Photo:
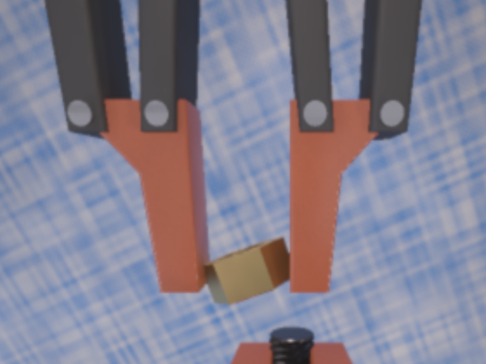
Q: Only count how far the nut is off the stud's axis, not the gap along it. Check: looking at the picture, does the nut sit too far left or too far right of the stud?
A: Too far left
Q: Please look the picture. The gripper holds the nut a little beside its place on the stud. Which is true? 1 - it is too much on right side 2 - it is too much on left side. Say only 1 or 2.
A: 2
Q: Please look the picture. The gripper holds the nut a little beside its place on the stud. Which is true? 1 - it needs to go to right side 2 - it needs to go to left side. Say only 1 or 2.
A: 1
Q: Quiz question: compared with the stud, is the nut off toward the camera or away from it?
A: Away from it
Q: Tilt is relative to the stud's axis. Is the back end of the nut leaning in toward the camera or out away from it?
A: away
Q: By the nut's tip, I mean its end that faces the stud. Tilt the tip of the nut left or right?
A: Left
